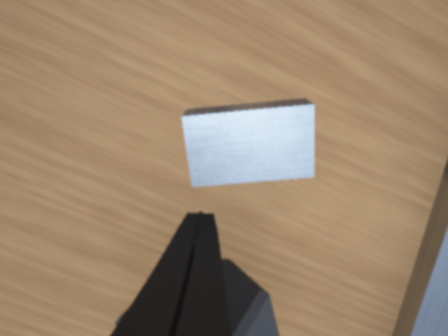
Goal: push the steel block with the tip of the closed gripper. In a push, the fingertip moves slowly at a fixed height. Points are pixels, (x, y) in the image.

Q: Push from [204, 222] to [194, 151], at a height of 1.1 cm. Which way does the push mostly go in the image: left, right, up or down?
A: up

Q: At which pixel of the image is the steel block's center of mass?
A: [248, 142]

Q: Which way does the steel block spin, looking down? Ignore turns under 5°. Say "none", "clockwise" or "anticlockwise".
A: clockwise
